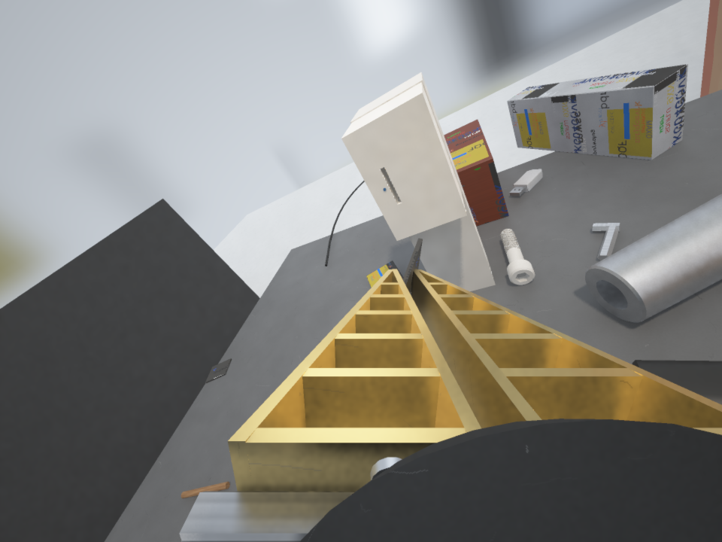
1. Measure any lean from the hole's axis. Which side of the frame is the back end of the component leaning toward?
Left
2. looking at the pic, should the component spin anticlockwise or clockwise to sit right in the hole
anticlockwise
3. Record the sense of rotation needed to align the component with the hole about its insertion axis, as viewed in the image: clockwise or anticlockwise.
anticlockwise
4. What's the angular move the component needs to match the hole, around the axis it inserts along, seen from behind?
29 degrees counterclockwise
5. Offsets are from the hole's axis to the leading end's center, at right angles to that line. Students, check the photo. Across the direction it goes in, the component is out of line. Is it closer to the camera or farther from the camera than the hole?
Farther
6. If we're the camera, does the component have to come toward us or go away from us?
toward us
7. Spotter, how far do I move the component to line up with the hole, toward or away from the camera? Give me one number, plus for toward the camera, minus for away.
+16.5 mm
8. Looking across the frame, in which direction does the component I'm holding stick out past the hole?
To the right.
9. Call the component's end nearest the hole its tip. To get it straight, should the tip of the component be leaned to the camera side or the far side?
Lean it 8° to the far side.
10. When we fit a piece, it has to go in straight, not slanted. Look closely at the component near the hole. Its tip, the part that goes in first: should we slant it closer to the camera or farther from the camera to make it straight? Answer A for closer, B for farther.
B
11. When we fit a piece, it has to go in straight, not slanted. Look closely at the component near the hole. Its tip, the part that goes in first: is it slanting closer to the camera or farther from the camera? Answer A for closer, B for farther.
A
